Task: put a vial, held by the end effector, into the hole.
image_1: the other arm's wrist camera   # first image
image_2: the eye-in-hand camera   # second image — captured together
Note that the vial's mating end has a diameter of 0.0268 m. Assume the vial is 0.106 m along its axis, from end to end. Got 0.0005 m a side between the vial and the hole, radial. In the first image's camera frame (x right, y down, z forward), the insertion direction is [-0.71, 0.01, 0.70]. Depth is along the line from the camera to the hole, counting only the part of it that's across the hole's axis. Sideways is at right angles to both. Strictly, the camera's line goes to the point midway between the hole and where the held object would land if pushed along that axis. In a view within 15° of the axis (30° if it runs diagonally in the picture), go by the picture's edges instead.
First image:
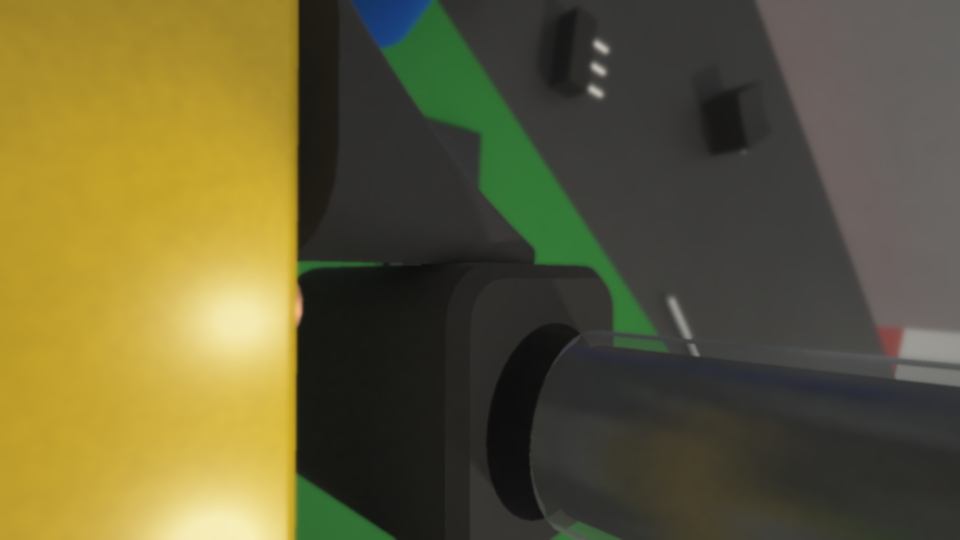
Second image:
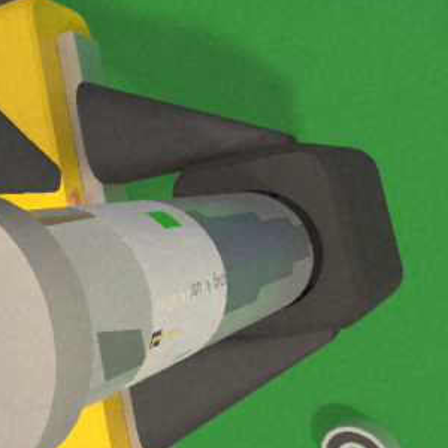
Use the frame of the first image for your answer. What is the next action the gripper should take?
It's lined up and straight, so push it straight in.
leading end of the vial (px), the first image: (585, 427)
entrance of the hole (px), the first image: (552, 418)
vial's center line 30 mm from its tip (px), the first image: (863, 498)
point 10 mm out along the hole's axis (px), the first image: (614, 434)
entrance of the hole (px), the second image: (257, 250)
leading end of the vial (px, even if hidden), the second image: (249, 252)
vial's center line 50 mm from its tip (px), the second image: (152, 279)
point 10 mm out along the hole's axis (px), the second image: (243, 254)
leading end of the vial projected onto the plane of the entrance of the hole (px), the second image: (257, 250)
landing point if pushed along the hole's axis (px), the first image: (552, 418)
